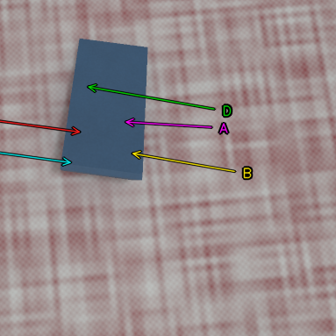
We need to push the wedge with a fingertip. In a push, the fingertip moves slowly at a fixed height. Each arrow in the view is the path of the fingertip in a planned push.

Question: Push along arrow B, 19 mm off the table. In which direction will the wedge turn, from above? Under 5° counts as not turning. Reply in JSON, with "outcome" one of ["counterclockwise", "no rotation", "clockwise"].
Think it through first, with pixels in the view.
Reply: The push goes from (234, 171) to (133, 153).
In the view, it goes mostly left.
The center of mass is at (104, 123).
The push's line passes below the center of mass.
Pushing left, below the center of mass, turns it clockwise.
Answer: {"outcome": "clockwise"}
